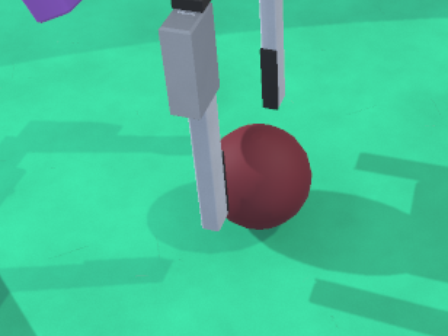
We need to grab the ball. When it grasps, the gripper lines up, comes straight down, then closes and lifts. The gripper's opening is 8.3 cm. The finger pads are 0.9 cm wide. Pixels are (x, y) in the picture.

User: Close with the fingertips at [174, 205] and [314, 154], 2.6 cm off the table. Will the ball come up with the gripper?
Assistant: Yes.
